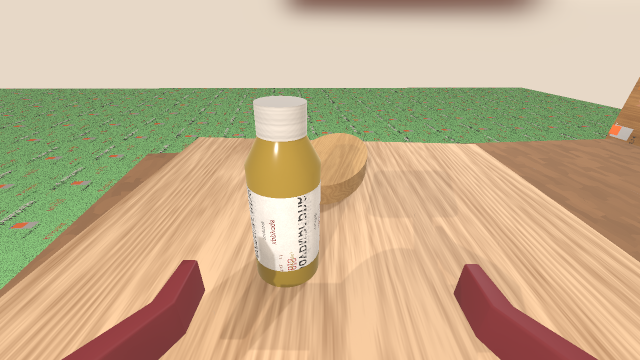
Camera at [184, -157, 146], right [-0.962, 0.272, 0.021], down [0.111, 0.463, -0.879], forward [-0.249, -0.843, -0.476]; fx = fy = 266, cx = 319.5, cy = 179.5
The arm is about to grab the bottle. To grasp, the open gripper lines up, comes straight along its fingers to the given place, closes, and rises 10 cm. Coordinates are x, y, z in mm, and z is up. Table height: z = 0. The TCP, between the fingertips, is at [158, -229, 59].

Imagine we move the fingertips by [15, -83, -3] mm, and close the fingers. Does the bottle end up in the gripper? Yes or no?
Yes
